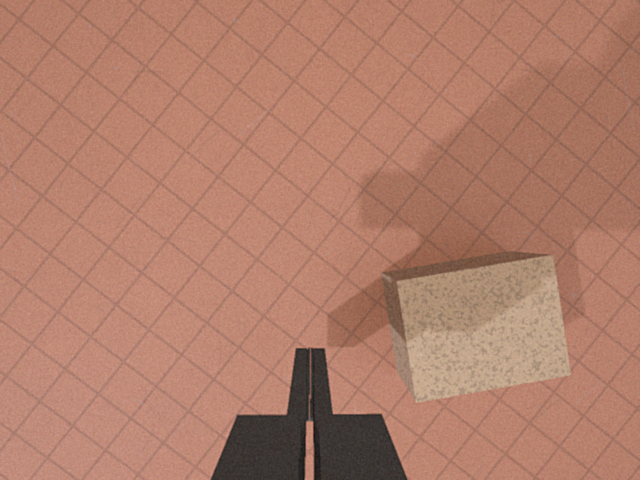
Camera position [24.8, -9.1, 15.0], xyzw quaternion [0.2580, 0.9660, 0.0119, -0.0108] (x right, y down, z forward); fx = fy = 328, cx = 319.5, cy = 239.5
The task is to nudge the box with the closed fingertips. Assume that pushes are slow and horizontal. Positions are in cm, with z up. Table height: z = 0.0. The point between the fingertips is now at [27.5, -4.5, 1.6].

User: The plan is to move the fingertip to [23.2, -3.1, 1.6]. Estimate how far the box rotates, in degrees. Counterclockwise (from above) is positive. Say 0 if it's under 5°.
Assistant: 0
